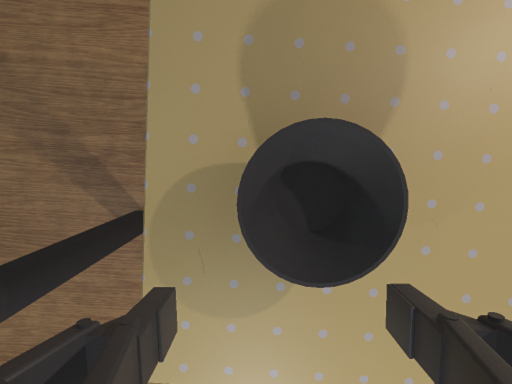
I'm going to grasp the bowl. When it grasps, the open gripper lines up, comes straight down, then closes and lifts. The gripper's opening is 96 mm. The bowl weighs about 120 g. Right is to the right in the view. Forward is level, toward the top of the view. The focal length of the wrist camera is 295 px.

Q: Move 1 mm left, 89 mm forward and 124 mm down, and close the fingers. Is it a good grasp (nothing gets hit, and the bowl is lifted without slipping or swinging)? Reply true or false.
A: false
